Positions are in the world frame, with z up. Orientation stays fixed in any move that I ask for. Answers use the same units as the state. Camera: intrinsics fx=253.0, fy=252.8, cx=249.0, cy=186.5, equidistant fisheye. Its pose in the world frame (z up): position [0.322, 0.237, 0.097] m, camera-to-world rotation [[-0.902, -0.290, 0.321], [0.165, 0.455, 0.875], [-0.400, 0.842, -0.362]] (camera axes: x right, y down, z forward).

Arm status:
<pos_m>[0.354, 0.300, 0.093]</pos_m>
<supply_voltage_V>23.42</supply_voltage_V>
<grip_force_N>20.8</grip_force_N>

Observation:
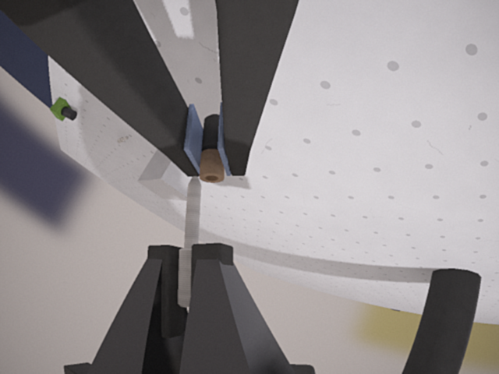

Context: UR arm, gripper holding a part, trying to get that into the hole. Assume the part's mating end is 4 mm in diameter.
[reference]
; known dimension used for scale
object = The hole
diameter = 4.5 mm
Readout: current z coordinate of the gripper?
0.093

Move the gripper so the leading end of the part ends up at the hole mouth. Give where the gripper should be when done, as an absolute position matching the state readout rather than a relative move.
[0.353, 0.307, 0.089]
